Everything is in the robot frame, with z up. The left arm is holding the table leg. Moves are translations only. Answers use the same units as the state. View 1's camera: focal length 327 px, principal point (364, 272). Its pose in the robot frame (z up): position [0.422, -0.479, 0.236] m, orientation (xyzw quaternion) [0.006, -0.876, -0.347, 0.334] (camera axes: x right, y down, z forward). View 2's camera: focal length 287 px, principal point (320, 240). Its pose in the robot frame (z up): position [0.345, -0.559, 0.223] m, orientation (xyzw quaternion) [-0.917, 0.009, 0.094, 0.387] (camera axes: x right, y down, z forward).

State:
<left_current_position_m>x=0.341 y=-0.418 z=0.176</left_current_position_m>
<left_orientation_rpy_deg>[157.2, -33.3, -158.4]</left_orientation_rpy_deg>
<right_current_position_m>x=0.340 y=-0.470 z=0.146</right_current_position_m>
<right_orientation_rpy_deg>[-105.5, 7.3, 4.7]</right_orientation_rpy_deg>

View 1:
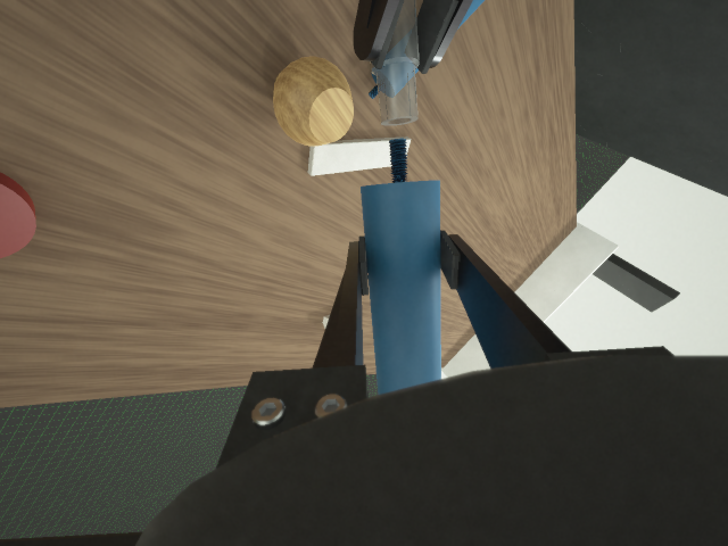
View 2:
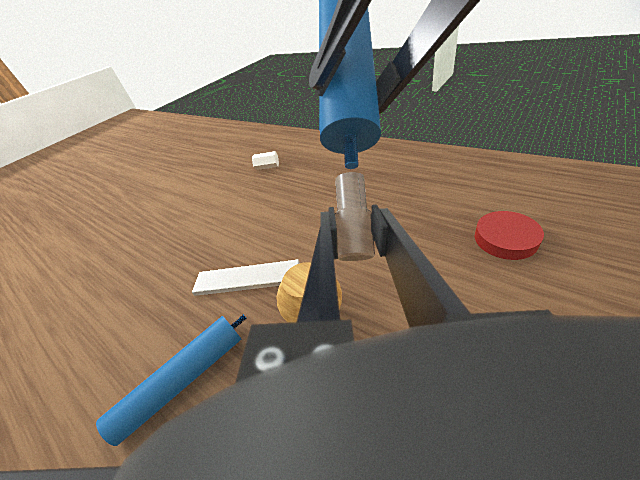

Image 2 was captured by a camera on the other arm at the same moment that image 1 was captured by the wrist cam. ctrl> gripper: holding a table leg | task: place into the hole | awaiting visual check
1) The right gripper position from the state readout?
x=0.340 y=-0.470 z=0.146
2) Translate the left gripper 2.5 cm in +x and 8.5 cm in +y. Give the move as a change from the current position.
x=0.025 y=0.085 z=0.000
